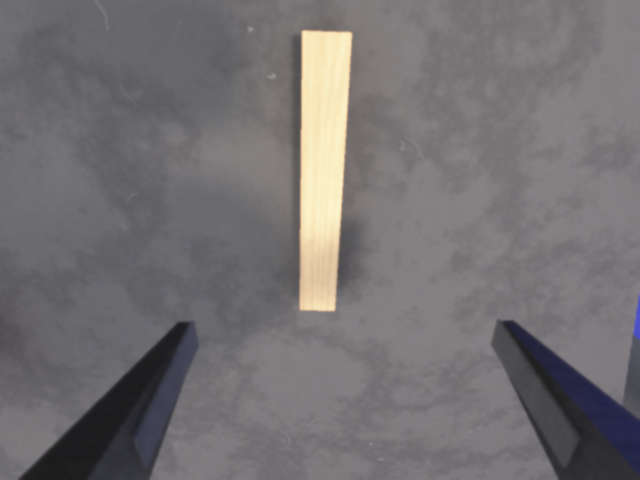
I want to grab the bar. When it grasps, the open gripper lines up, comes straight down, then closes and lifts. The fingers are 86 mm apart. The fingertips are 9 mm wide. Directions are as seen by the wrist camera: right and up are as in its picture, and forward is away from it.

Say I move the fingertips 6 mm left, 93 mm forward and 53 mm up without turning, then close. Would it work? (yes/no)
yes

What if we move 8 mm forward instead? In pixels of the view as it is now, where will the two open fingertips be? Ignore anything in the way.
(205, 327) and (481, 326)

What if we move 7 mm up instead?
(196, 310) and (493, 308)
